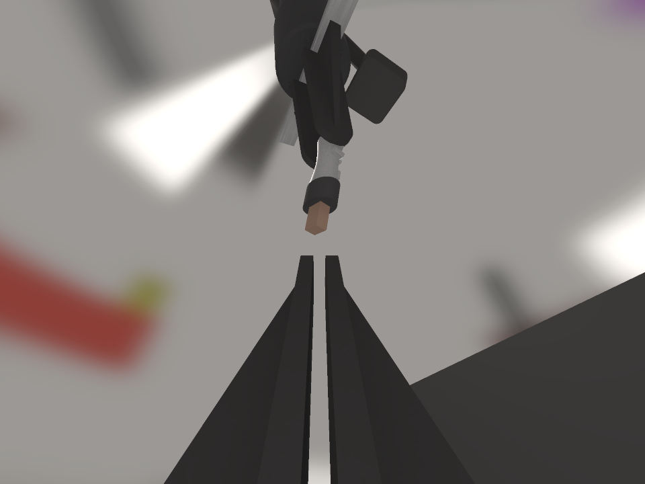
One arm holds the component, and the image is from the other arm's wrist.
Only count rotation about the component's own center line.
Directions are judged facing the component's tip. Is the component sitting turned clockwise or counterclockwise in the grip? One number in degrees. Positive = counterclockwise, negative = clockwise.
-17
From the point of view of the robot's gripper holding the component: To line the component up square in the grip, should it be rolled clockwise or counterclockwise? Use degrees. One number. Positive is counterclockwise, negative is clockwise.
-17
